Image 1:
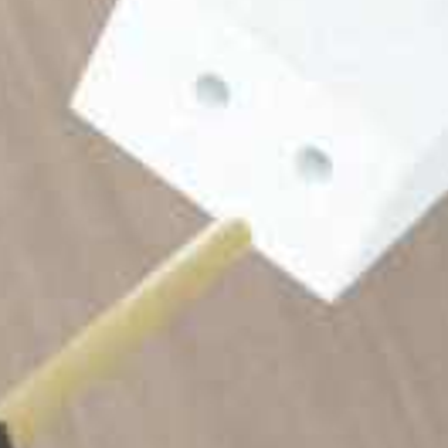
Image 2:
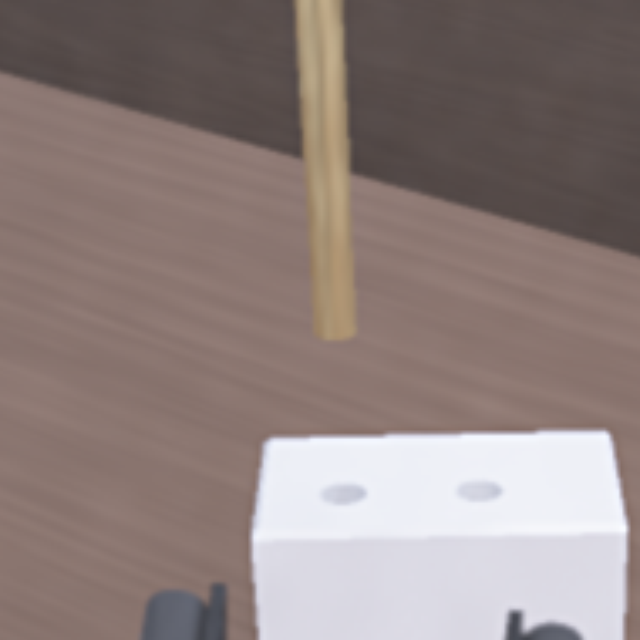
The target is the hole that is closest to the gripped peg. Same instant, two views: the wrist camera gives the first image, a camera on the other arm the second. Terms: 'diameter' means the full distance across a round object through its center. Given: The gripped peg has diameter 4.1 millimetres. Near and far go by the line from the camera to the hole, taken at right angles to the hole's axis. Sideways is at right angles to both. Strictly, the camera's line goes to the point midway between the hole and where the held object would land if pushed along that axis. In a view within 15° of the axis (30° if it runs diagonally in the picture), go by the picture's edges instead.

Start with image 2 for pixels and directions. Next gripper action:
It's lined up and straight, so push it straight in.
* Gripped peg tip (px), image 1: (236, 232)
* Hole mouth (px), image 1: (313, 166)
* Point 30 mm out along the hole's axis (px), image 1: (172, 285)
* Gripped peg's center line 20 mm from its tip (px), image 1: (134, 318)
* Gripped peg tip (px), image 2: (335, 332)
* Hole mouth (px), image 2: (343, 493)
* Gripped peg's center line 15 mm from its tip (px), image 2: (327, 178)
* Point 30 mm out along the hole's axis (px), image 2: (328, 202)
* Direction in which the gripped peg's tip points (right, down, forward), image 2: [0.02, 0.83, 0.55]
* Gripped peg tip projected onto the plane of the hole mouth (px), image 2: (343, 493)
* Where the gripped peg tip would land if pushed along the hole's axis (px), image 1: (313, 166)
